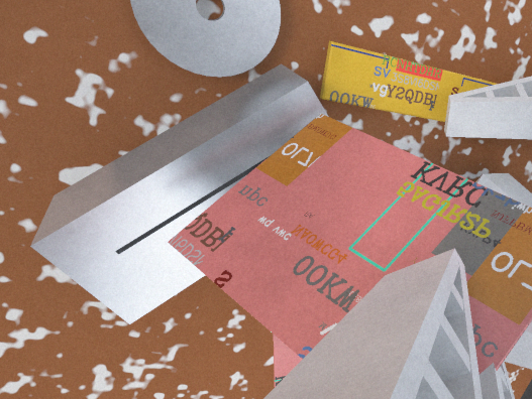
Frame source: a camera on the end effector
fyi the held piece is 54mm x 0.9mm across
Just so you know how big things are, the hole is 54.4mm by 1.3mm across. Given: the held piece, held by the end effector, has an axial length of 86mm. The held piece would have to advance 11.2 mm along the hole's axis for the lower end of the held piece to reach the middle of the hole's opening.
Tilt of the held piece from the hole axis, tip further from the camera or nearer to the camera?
Nearer
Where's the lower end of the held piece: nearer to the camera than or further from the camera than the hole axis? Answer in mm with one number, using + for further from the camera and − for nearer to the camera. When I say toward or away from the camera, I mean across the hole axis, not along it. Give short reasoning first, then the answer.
Tip at (250, 173), hole at (204, 198)
Gap along the axis ≈ 11.2 mm
Pushed straight in, it lands at (244, 161)
Its miss has a component of 26.3 px nearer to the camera
Scale that way ≈ 3.31 px/mm
Offset = 26.3 / 3.31 = 7.9 mm
Answer: -7.9
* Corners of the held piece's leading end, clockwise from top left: (171, 237), (316, 115), (318, 118), (173, 239)
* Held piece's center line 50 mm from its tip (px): (380, 252)
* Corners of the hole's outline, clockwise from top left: (118, 249), (281, 148), (284, 151), (122, 252)
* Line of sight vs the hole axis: 21 degrees
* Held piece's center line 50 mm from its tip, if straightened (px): (292, 256)
